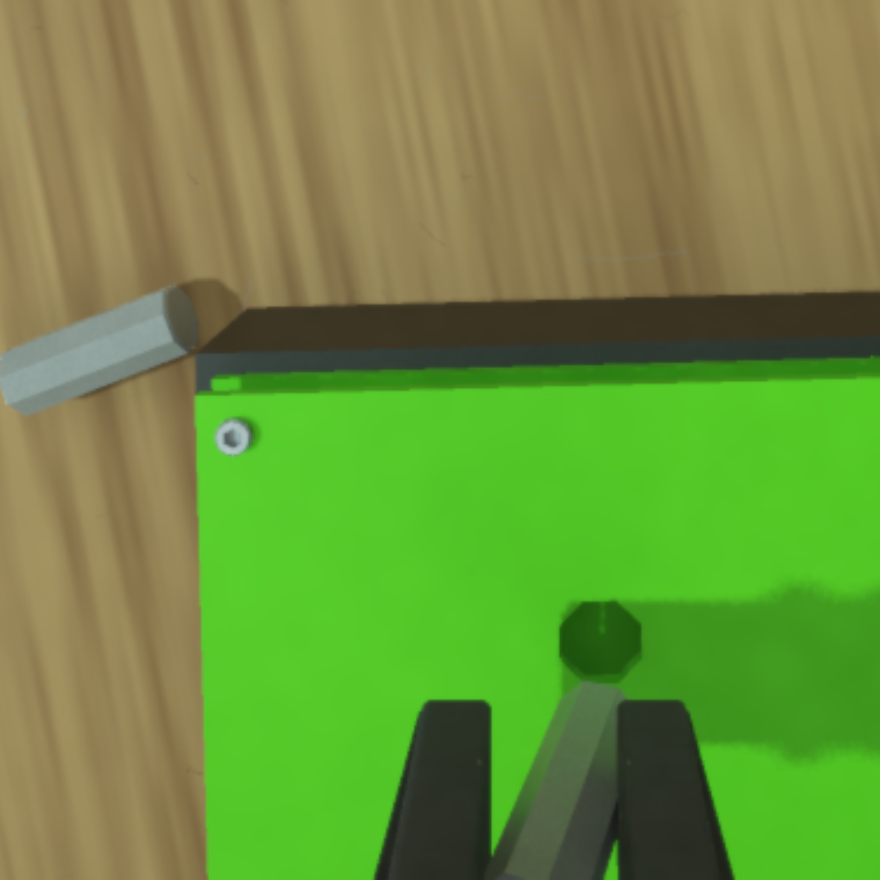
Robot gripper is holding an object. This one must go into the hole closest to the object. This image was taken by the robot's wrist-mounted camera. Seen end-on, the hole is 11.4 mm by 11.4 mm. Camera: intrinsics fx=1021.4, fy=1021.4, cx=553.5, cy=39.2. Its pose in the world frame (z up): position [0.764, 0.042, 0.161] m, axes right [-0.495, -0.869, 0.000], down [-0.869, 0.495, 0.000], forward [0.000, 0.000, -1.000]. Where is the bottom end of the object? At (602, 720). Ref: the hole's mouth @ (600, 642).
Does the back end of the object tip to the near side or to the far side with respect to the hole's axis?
Far side
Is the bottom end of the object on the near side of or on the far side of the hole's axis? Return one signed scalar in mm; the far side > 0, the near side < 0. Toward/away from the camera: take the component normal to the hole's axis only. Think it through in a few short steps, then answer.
Leading end at (602, 720), hole at (600, 642)
Gap along the axis ≈ 8.7 mm
Pushed straight in, it lands at (599, 679)
Its miss has a component of 36.6 px to the far side
Scale that way ≈ 7.2 px/mm
Offset = 36.6 / 7.2 = 5.1 mm
Answer: +5.1
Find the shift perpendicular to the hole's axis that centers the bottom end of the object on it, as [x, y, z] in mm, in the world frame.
[4.4, -2.6, 0.0]
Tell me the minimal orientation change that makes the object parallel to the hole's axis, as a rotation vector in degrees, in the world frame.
[19, -4, 0]
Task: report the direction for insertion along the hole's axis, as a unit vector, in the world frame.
[0.00, 0.00, -1.00]
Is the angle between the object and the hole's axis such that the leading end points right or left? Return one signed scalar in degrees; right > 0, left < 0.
+19
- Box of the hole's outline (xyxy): [559, 600, 642, 683]
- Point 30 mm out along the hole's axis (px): (613, 804)
